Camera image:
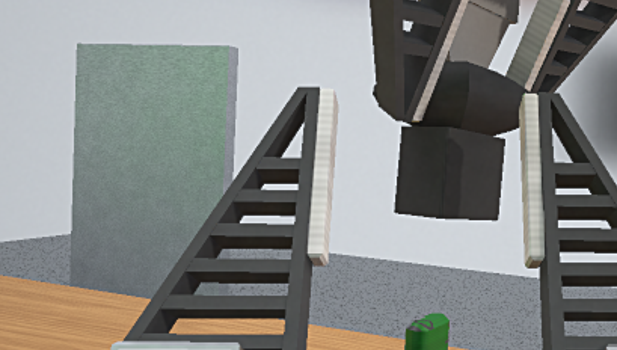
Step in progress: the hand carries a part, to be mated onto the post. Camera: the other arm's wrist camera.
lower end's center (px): [447, 217]
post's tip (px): [428, 318]
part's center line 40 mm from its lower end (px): [465, 13]
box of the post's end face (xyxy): [412, 313, 443, 323]
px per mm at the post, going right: 5.0
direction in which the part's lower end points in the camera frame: [-0.09, 1.00, -0.01]
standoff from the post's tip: 20 mm
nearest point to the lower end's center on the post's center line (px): [434, 215]
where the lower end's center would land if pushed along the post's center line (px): [441, 320]
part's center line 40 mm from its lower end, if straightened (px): [460, 10]
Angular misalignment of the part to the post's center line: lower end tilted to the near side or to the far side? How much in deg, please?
near side, 3.6 deg
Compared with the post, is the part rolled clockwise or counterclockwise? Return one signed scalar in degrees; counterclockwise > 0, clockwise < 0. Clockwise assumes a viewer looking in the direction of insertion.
-10.9
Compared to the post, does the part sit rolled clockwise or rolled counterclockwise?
clockwise
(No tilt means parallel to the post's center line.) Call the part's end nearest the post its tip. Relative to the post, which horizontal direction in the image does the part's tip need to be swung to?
Right
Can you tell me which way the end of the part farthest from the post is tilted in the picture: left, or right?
Right
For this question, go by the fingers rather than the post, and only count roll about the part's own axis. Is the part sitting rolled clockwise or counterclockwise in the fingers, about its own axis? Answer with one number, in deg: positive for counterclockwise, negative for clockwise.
+6.7
